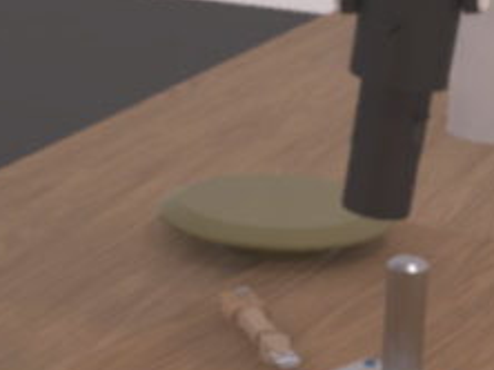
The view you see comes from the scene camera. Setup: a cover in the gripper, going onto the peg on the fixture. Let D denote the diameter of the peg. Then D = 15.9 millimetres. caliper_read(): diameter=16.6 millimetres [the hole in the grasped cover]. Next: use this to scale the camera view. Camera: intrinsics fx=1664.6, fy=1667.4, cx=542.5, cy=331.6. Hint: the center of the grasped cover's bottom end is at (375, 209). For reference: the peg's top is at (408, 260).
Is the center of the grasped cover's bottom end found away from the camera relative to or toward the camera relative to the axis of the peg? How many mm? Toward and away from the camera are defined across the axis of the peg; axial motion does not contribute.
Unclear from this view: probably between 4 mm toward and 8 mm away. I'd look again from closer, or from another side.

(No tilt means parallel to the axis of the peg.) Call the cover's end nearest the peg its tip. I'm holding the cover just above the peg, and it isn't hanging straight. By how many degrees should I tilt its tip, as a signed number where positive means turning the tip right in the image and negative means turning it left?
7°

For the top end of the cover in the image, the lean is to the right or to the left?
right
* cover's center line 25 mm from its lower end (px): (386, 145)
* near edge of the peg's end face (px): (408, 265)
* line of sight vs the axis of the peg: 72°
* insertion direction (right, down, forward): [-0.09, 0.93, 0.35]
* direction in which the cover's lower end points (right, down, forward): [-0.20, 0.92, 0.35]
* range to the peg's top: 63.5 cm
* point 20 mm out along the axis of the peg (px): (411, 209)
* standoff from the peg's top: 19 mm
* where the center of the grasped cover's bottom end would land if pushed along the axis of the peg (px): (373, 256)
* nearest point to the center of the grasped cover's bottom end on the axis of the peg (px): (411, 213)
